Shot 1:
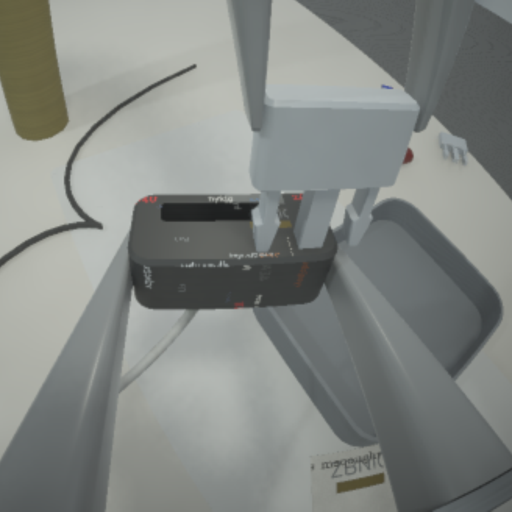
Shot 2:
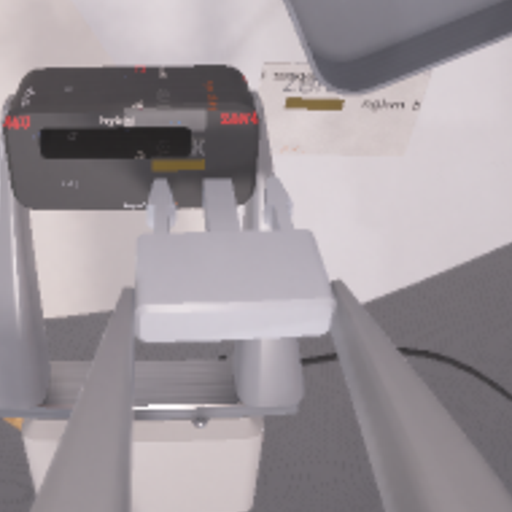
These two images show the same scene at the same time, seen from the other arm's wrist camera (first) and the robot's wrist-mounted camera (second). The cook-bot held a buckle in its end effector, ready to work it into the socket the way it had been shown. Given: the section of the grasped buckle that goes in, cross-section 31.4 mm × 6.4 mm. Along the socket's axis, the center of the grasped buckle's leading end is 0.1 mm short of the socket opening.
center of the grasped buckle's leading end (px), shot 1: (307, 240)
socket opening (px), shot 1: (219, 211)
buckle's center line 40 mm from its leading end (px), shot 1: (342, 101)
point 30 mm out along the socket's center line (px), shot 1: (226, 115)
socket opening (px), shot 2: (114, 143)
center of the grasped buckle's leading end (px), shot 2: (216, 190)
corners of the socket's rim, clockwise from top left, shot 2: (37, 128), (191, 126), (191, 157), (41, 159)
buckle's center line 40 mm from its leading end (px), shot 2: (236, 318)
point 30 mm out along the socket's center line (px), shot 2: (107, 229)
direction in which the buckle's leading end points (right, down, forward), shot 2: [-0.02, -0.49, 0.87]
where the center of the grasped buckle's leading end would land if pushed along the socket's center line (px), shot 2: (216, 189)
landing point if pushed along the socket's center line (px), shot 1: (306, 240)
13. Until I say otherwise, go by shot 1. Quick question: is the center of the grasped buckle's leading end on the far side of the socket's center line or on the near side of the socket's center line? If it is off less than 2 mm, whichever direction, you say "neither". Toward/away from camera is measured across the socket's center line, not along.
near side
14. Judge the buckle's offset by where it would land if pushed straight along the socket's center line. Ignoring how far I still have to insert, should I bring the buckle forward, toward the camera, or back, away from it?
I should bring it back.
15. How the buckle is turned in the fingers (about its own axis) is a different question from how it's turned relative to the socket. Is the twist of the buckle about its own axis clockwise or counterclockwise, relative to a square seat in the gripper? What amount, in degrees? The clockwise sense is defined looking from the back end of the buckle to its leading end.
0°
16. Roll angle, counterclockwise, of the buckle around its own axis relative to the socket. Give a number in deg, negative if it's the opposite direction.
0
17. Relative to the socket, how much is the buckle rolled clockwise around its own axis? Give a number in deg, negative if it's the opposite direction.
0
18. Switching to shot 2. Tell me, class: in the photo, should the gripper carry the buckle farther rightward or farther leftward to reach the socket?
It should carry it farther leftward.
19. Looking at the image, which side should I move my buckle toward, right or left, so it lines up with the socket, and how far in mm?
Left, 22 mm
